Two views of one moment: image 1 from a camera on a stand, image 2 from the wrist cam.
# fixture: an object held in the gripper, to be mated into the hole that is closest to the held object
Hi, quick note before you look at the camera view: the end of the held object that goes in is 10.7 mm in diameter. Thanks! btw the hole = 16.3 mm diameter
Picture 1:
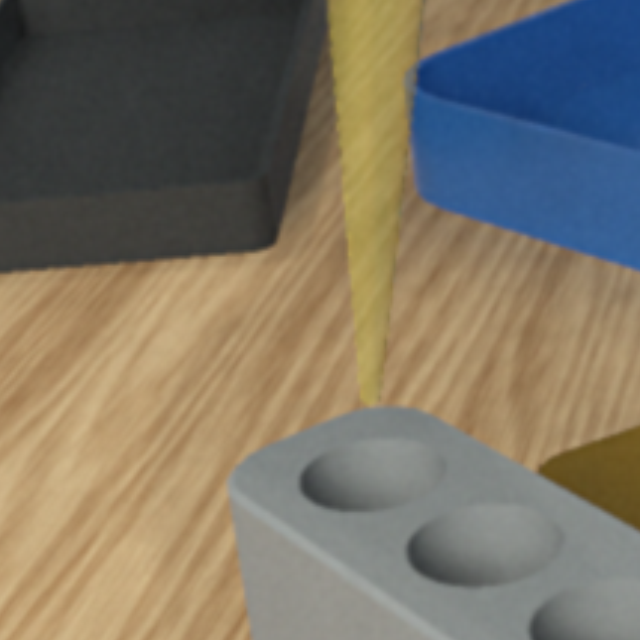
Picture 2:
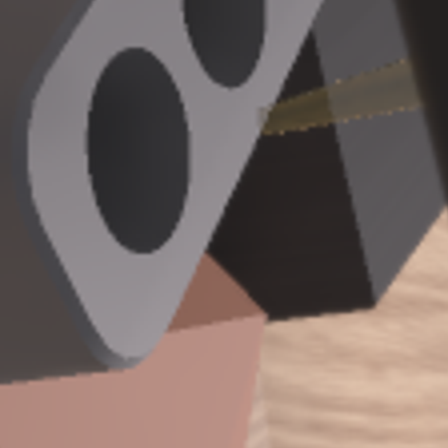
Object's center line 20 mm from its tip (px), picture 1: [373, 237]
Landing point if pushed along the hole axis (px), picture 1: [380, 477]
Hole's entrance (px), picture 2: [141, 149]
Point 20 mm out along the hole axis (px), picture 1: [351, 309]

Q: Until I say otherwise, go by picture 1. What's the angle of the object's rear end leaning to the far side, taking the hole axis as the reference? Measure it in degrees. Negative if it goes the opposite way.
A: -7
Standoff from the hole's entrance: 9.6 mm
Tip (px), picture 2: [262, 122]

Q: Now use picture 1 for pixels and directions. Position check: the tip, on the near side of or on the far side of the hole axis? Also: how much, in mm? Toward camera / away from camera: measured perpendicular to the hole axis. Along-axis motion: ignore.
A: Near side, 0.9 mm
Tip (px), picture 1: [370, 398]

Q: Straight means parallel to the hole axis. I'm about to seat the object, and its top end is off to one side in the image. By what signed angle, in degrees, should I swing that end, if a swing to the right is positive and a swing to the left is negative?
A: -7°
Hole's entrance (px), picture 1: [372, 474]
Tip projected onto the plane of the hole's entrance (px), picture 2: [145, 137]

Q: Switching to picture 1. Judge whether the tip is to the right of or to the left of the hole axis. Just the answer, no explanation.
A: Right
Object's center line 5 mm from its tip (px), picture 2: [325, 105]

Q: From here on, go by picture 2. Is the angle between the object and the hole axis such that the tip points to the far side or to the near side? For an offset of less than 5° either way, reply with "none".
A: Near side

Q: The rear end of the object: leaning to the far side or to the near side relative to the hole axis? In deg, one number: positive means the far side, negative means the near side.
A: 7
